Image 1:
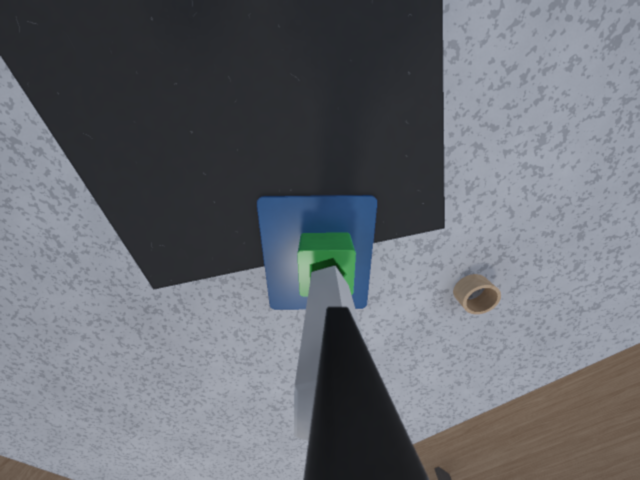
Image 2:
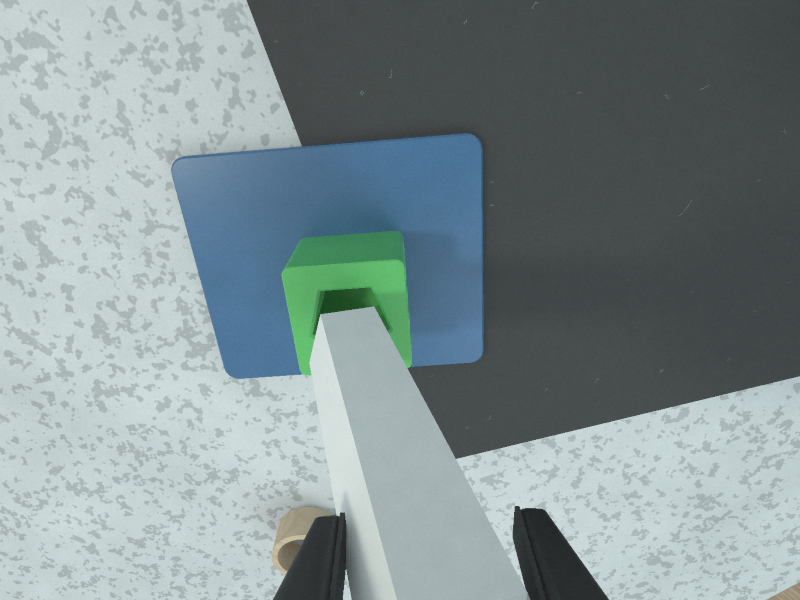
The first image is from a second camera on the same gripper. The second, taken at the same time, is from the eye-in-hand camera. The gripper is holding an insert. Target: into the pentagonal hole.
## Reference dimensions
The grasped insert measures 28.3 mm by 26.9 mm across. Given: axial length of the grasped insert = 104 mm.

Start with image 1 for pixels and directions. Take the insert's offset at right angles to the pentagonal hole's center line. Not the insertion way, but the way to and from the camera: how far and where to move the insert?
1 mm farther from the camera
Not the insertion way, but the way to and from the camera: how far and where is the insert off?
1 mm too close to the camera
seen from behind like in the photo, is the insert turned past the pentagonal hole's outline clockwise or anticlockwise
clockwise
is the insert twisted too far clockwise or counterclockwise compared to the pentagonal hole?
clockwise
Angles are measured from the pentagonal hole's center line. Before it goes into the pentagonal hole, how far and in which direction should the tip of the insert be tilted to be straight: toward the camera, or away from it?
14° toward the camera
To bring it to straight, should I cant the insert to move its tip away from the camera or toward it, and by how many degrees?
Tip toward the camera, 14°
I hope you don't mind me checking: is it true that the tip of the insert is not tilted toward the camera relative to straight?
Yes
